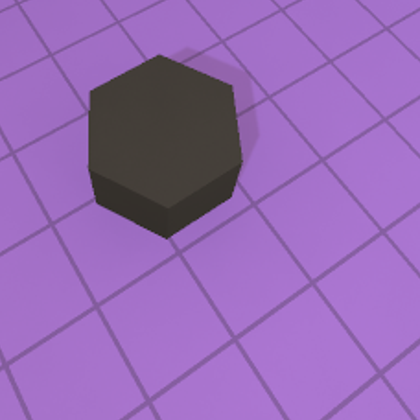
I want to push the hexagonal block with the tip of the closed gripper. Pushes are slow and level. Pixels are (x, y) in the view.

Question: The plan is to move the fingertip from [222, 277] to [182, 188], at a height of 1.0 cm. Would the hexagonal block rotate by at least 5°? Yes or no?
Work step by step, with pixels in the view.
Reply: In the view, it goes mostly up.
The center of mass is at [162, 146].
The push's line passes through the center of mass.
Pushing up, through the center of mass, slides it with almost no turn.
Answer: No
